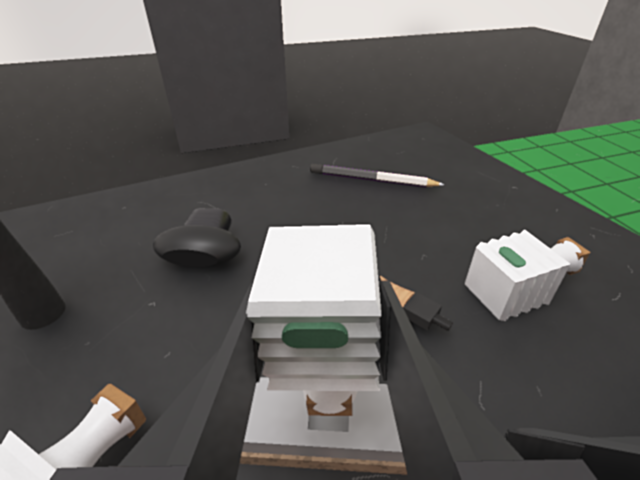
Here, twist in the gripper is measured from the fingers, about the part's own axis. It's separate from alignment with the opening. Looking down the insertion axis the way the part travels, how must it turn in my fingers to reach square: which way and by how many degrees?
Counterclockwise, 4 degrees

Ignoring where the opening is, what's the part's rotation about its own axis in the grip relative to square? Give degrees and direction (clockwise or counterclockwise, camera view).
4° clockwise

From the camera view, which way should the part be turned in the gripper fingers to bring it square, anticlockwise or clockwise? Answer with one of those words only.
anticlockwise

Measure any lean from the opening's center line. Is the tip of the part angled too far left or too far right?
Too far right

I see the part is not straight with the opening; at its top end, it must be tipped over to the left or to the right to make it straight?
It must be tipped to the right.

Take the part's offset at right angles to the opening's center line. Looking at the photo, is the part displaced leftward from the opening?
No

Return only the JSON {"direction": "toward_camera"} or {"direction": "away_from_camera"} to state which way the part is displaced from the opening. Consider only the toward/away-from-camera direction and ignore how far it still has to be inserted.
{"direction": "toward_camera"}

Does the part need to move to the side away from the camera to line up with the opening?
Yes
